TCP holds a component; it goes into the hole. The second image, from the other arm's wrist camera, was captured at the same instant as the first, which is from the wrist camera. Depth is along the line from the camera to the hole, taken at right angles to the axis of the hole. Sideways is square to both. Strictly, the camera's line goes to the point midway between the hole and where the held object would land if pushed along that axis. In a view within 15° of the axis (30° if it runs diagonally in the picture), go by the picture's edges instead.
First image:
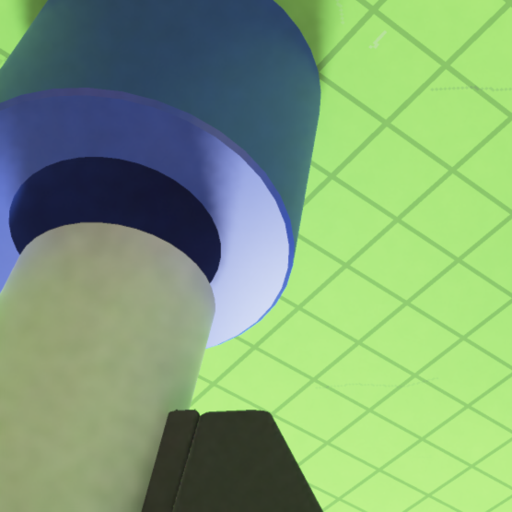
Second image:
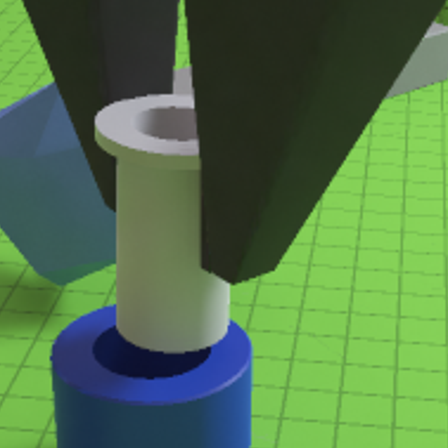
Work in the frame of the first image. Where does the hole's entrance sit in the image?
(116, 240)
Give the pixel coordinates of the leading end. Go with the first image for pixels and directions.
(116, 295)
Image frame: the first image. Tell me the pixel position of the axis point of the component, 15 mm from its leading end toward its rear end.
(56, 454)
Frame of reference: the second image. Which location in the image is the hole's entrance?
(152, 347)
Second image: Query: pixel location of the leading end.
(172, 323)
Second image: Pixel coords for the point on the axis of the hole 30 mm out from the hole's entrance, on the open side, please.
(147, 152)
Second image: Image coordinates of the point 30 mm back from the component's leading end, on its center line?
(178, 127)
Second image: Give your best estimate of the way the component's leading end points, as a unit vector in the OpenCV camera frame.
[-0.08, 0.86, 0.50]
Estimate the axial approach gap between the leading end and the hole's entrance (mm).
2.9 mm
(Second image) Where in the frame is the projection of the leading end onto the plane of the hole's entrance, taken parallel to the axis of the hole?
(172, 340)
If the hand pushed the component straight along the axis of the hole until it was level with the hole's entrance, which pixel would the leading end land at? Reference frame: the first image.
(125, 271)
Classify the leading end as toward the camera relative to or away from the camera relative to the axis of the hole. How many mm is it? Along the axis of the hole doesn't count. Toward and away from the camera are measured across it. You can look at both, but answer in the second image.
Away, 1.8 mm
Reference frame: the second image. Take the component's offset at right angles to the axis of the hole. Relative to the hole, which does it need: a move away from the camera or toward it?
toward
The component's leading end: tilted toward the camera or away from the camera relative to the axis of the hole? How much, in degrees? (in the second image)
0 deg
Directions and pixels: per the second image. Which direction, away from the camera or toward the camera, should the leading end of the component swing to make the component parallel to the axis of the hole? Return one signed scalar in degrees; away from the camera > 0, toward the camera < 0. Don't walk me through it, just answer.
0
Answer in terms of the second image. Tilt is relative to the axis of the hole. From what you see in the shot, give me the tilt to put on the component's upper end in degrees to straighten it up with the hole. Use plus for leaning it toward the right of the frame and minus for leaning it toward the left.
-2°
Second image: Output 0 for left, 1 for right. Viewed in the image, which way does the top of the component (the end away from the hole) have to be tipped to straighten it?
0
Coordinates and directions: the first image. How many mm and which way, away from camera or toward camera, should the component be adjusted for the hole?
3.1 mm toward the camera.
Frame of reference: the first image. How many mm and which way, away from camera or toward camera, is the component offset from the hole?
3.1 mm away from the camera.
